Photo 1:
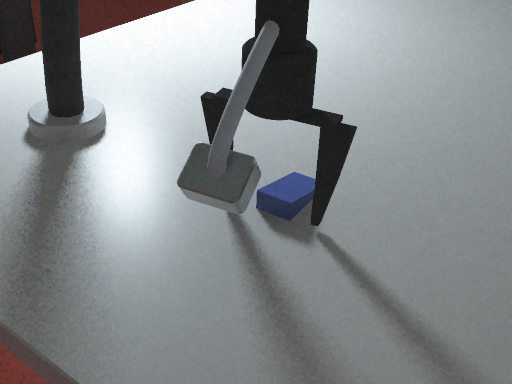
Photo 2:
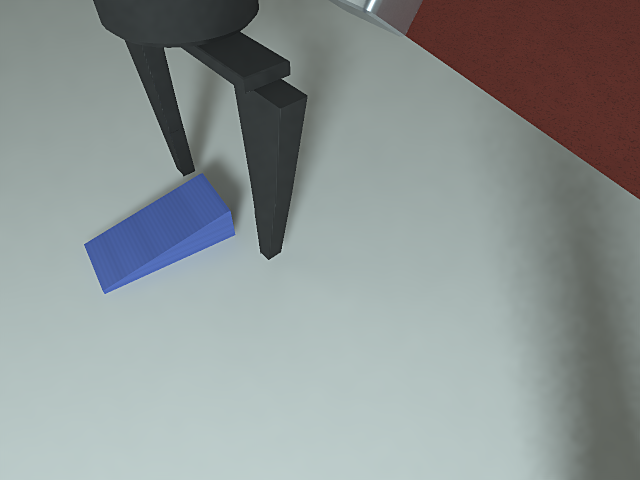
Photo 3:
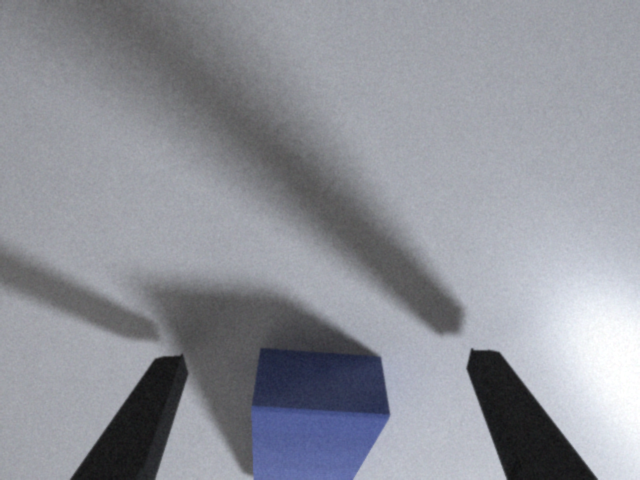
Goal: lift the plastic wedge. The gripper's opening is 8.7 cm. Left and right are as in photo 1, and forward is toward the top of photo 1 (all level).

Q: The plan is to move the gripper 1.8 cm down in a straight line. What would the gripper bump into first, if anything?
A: The table
